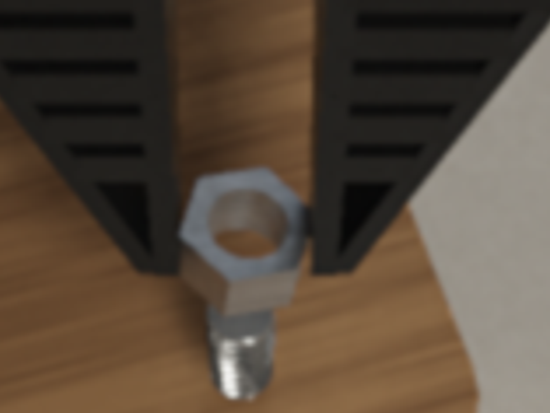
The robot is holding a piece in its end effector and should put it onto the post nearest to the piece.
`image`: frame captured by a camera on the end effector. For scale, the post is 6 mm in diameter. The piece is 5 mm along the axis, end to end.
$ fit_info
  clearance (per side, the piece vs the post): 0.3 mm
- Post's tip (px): (240,313)
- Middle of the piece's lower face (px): (241,262)
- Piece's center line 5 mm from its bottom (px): (248,224)
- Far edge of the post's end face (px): (240,284)
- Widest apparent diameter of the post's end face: 67 px
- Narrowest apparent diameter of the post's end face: 58 px
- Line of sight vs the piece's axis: 36 degrees
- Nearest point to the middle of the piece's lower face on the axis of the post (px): (240,260)
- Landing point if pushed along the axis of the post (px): (241,315)
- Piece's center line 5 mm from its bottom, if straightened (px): (241,224)
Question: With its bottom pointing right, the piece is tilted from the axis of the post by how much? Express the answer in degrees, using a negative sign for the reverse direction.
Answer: -6
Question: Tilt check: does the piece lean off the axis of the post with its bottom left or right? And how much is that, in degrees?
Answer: 6 degrees left
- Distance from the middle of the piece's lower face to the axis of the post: 0.02 cm
